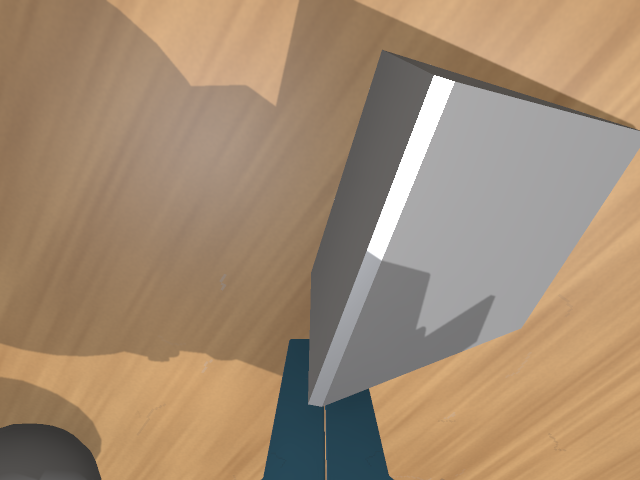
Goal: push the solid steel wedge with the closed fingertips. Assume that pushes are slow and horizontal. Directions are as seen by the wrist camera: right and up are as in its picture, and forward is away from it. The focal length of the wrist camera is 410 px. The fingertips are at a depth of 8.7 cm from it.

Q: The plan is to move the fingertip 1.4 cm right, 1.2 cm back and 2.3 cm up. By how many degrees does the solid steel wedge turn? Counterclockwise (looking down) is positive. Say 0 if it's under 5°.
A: 0
